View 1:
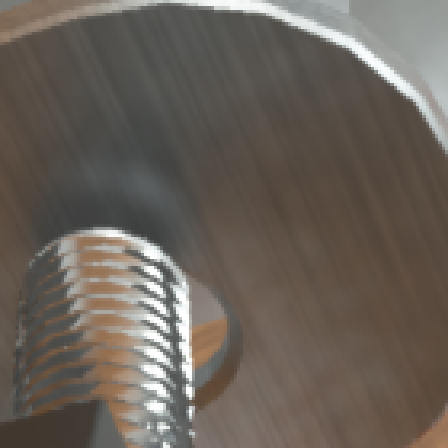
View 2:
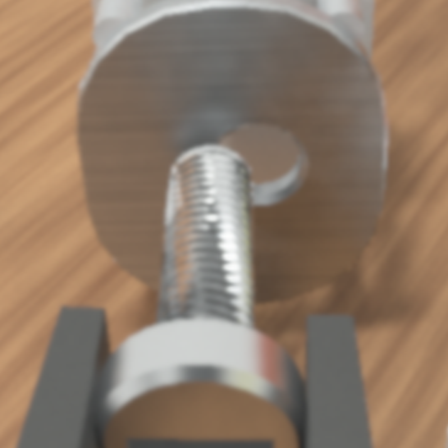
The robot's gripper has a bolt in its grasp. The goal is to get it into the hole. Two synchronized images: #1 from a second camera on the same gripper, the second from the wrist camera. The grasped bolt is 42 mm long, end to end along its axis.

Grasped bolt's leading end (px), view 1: (104, 296)
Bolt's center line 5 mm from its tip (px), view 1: (103, 346)
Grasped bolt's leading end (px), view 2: (211, 178)
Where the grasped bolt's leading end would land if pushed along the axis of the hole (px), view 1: (106, 271)
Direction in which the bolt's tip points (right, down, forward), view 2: [-0.07, -0.52, 0.85]

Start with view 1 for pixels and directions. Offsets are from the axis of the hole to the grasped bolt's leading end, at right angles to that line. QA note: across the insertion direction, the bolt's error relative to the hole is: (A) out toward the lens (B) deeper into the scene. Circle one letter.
A
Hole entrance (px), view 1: (142, 343)
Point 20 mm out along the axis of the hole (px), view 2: (260, 275)
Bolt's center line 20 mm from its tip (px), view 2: (206, 287)

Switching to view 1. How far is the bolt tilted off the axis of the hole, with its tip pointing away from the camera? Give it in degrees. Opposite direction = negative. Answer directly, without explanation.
1
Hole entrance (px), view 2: (258, 165)
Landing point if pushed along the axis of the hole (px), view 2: (212, 165)
